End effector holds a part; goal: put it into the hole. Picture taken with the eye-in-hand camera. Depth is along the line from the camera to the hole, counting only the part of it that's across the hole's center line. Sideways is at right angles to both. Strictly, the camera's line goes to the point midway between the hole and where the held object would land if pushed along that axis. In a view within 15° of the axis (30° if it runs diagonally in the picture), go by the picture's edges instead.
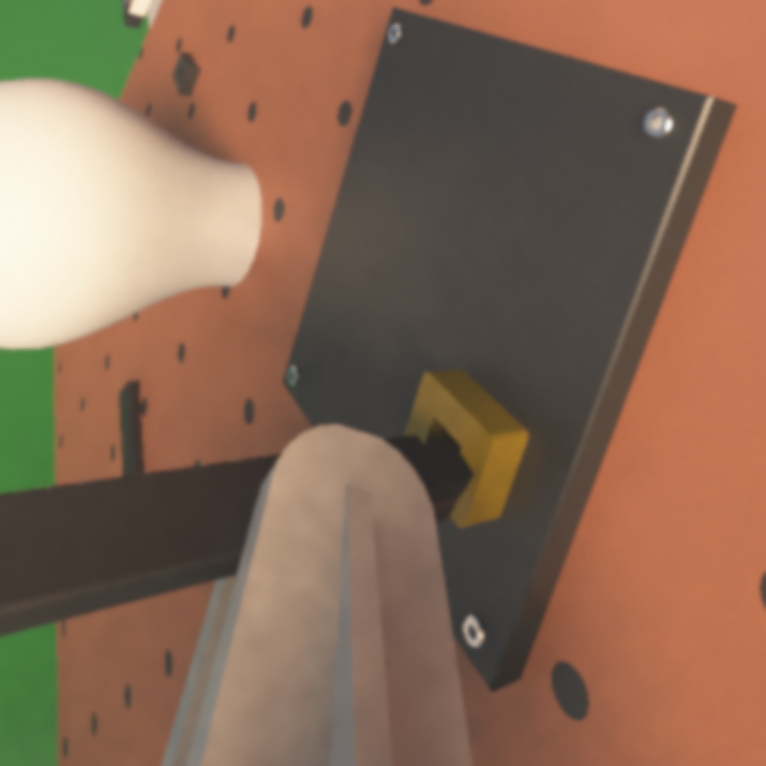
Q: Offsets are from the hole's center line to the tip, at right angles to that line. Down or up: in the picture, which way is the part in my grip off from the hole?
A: down
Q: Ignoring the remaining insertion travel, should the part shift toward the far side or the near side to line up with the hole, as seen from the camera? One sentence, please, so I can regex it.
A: It should shift toward the far side.
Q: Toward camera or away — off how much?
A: 4 mm toward the camera.
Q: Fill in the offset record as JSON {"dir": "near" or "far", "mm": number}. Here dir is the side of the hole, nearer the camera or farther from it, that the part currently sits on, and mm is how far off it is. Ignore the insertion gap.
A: {"dir": "near", "mm": 4}
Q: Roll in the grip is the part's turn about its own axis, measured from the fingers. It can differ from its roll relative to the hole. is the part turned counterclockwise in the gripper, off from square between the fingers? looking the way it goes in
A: yes
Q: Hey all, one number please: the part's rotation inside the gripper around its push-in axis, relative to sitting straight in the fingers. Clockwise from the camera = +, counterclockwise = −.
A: -9°
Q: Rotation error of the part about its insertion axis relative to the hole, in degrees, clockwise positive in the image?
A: +11
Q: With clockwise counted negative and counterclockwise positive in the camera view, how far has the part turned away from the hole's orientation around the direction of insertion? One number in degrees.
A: -11°
